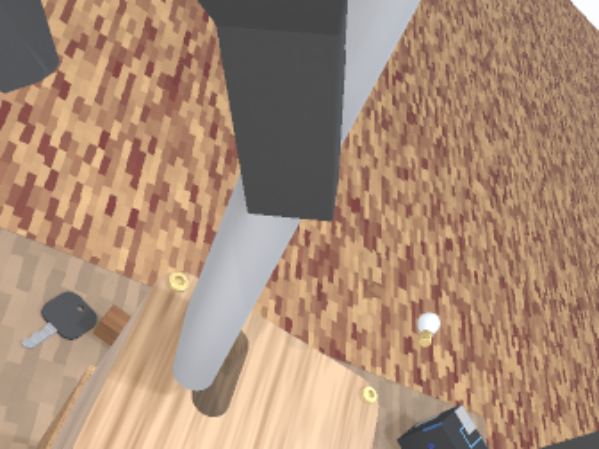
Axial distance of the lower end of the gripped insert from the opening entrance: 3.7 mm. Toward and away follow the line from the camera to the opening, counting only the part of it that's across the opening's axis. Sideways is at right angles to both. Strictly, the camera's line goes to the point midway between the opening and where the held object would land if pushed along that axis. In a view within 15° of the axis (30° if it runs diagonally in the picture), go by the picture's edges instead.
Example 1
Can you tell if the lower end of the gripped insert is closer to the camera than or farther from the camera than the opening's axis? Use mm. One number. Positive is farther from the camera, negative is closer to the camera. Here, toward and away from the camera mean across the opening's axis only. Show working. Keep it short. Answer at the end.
Leading end at (198, 346), opening at (221, 368)
Gap along the axis ≈ 3.7 mm
Pushed straight in, it lands at (193, 351)
Its miss has a component of 8.8 px closer to the camera
Scale that way ≈ 2.99 px/mm
Offset = 8.8 / 2.99 = 2.9 mm
Final answer: -2.9

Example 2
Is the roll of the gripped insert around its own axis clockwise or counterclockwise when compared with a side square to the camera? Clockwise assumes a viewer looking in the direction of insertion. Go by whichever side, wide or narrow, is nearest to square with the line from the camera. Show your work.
Across its leading end, its midline runs from (183, 341) to (213, 350)
Square to the camera, that would run from (183, 339) to (212, 352)
So it's rolled about 10° counterclockwise
Final answer: counterclockwise

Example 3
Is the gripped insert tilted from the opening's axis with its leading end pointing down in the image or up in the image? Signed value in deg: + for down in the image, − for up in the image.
12

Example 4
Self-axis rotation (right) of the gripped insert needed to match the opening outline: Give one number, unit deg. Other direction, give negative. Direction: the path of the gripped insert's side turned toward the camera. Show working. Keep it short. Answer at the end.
Across its leading end, its midline runs from (183, 341) to (213, 350)
Matched to the opening, that would run from (183, 340) to (212, 352)
So it's rolled about 8° right
Final answer: -8

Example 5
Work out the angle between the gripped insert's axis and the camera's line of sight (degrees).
38

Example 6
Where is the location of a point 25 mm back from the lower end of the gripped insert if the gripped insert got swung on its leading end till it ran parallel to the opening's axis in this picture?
(240, 303)
